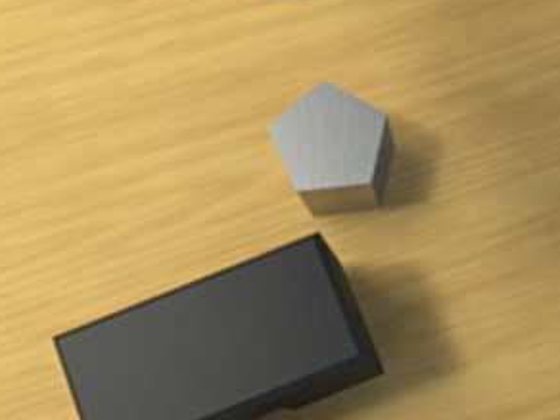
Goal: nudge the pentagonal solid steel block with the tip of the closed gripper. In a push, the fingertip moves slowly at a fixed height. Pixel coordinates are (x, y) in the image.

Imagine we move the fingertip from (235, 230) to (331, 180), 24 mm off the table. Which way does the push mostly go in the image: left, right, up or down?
right

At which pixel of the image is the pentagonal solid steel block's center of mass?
(336, 154)

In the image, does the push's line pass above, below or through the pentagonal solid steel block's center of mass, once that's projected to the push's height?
Below it

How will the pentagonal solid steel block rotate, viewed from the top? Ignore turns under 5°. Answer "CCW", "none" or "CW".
CCW
